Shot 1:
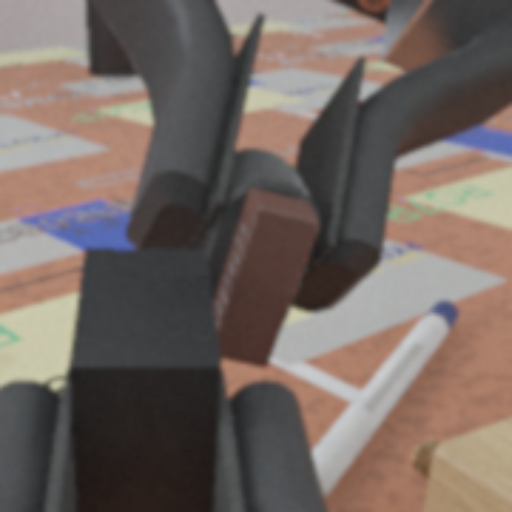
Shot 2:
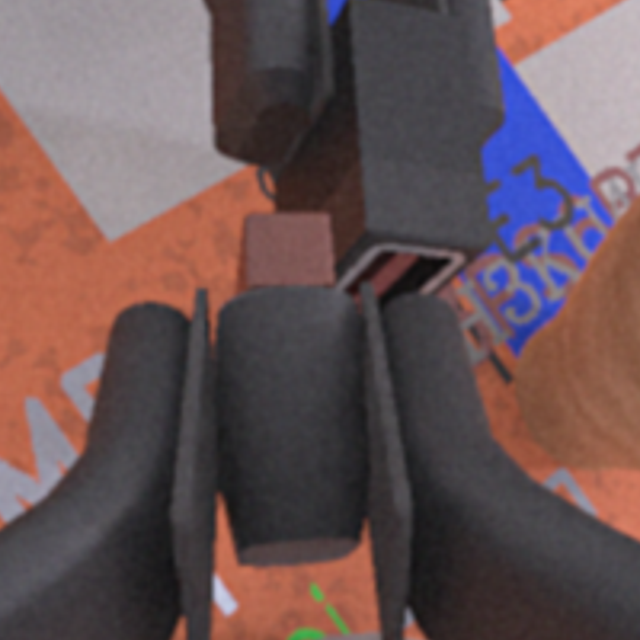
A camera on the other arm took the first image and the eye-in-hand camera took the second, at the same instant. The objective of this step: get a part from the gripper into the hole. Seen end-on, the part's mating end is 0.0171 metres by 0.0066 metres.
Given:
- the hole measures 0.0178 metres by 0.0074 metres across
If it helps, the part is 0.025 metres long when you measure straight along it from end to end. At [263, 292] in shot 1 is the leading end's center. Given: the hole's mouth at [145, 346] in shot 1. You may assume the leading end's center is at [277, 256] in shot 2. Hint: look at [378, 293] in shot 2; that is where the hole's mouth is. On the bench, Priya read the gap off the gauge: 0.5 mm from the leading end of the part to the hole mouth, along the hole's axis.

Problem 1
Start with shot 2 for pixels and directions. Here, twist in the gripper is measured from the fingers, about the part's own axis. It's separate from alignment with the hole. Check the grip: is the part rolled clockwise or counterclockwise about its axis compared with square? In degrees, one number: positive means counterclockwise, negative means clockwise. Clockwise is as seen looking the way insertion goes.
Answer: -5.9

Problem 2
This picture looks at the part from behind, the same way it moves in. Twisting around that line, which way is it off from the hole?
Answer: Counterclockwise.

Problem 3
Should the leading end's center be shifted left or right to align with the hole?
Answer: right

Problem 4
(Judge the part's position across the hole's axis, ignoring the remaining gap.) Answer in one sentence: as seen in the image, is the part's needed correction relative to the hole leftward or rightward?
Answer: Its needed correction is rightward.

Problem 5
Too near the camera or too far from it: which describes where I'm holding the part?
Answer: Too near the camera.

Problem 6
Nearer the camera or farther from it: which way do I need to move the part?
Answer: Farther from it.

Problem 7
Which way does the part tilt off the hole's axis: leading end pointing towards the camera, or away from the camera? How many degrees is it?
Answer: towards, 2.4°

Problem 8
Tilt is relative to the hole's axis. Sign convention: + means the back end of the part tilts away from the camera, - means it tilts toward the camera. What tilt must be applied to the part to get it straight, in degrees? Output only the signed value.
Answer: -2.4
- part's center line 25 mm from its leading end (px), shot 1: [235, 213]
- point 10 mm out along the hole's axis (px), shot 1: [145, 305]
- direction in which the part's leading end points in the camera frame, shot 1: [0.06, 0.55, -0.83]
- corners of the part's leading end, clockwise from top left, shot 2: [243, 212], [329, 211], [305, 292], [233, 294]
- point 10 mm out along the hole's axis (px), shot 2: [386, 393]
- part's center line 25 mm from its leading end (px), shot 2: [297, 552]
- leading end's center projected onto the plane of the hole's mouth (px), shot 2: [277, 250]
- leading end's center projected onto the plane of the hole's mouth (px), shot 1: [263, 294]
